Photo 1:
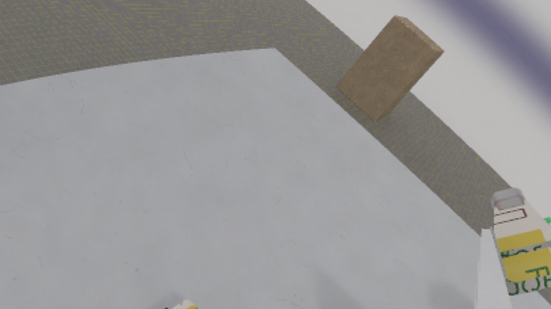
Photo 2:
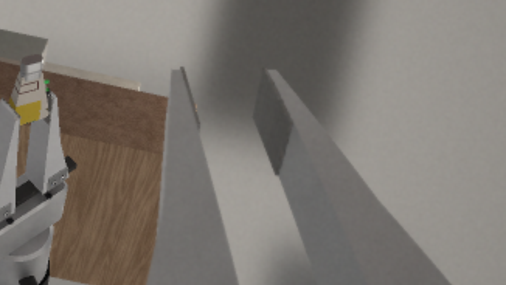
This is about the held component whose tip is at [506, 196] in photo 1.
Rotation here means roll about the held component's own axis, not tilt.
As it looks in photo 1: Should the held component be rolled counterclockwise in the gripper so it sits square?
no

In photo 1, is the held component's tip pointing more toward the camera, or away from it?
away
